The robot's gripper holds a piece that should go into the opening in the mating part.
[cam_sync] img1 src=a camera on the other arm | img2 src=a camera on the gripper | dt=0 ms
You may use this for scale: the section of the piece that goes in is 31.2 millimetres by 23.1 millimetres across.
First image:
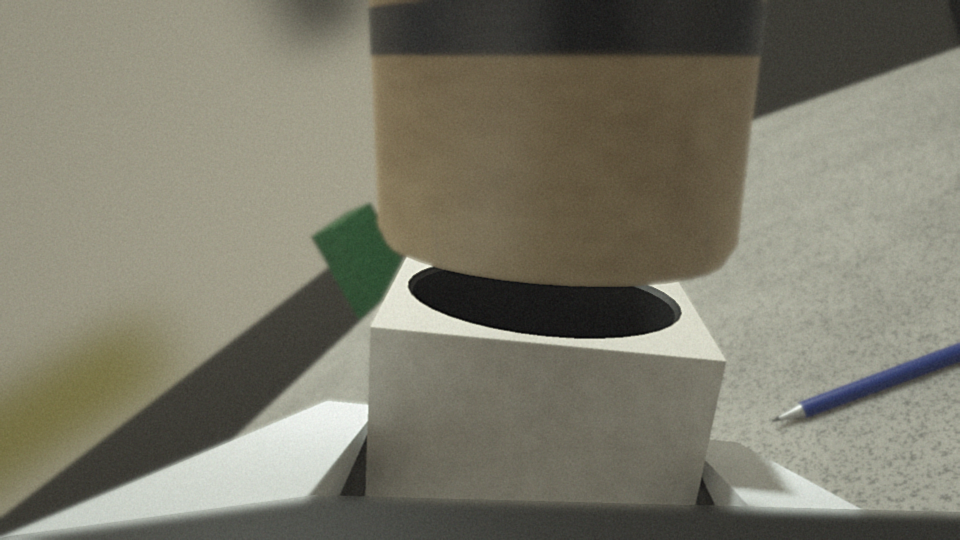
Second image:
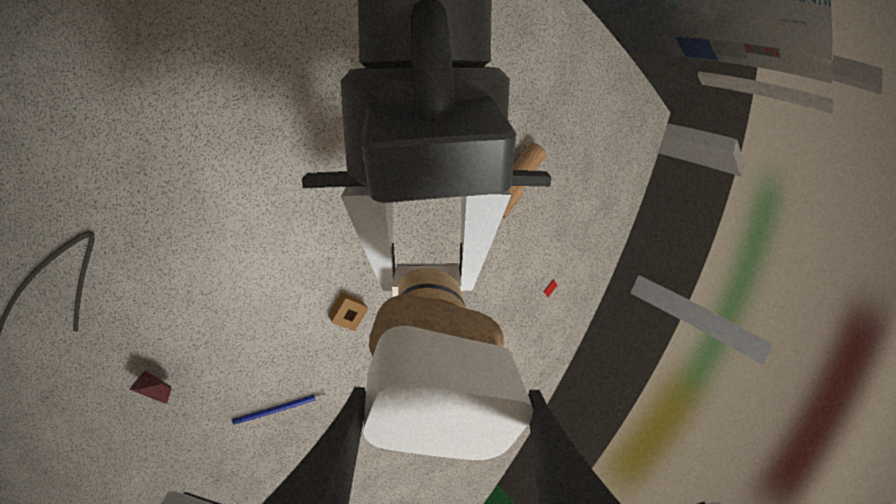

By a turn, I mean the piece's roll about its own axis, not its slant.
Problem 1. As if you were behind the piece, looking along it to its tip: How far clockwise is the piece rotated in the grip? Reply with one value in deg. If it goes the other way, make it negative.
20
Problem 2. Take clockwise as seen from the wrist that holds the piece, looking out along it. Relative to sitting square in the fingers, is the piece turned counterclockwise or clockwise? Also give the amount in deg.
Clockwise, 20°
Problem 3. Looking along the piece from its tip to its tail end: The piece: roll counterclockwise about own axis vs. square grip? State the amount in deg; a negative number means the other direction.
20
